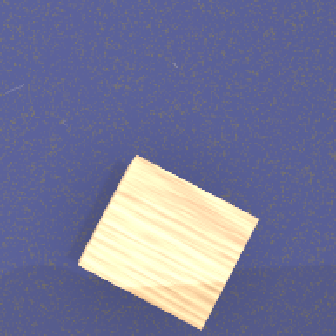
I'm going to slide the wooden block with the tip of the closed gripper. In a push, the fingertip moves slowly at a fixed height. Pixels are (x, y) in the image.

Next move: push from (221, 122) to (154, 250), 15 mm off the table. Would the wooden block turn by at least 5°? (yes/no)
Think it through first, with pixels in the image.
In the image, it goes mostly down.
The center of mass is at (162, 240).
The push's line passes through the center of mass.
Pushing down, through the center of mass, slides it with almost no turn.
Answer: no
